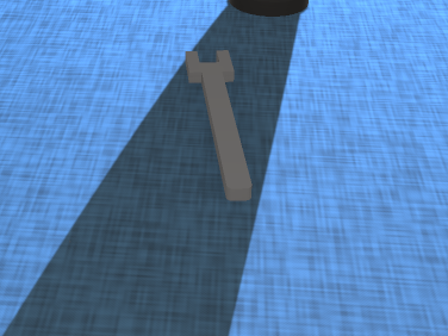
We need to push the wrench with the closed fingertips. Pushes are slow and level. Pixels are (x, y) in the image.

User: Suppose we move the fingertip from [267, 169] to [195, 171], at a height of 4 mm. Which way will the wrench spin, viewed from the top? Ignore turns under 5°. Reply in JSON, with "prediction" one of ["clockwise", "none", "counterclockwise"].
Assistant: {"prediction": "clockwise"}
